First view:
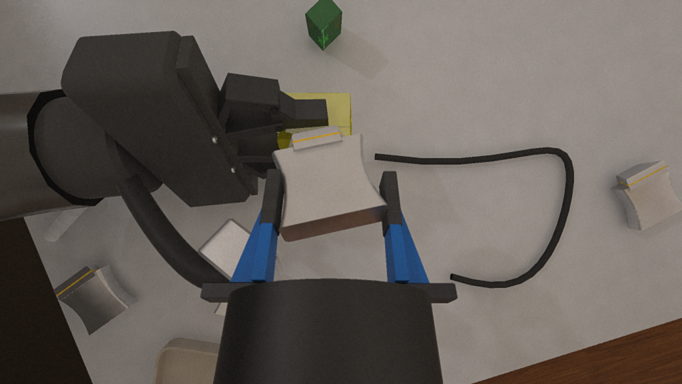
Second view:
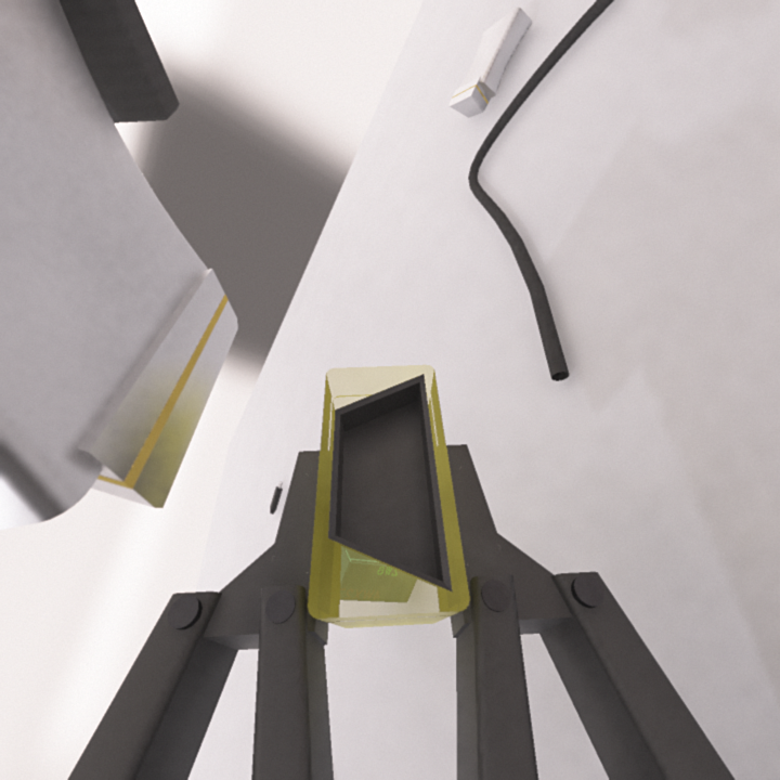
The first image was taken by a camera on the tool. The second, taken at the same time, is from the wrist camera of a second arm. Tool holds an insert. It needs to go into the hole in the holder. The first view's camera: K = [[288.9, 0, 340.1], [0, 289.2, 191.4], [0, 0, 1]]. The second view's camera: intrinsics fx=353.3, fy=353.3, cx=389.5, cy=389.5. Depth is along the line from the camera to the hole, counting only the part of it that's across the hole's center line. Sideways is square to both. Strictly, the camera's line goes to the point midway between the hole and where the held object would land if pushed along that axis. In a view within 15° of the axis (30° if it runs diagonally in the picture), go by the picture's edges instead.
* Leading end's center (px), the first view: (316, 140)
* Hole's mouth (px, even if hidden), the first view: (315, 150)
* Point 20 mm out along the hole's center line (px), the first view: (314, 177)
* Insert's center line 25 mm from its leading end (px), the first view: (324, 177)
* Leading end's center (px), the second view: (157, 404)
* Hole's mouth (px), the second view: (383, 464)
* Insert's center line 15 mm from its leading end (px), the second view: (85, 317)
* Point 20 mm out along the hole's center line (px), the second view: (381, 405)
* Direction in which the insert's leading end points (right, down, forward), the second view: [0.14, 0.73, 0.67]
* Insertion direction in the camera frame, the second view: [0.00, 0.58, 0.81]
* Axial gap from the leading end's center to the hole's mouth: 17 mm
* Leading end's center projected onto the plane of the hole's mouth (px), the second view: (206, 454)
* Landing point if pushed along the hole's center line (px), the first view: (317, 115)

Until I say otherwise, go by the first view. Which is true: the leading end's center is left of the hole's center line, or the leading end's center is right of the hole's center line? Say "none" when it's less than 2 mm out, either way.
none

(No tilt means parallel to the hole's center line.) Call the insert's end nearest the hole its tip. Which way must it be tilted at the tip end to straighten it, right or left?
right

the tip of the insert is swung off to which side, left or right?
left

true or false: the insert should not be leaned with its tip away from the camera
true

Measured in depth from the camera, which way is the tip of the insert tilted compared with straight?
Away from the camera

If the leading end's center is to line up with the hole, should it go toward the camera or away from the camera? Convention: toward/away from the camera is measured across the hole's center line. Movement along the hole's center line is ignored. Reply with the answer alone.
Away

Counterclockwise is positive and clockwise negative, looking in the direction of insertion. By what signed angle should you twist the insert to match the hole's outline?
-4°
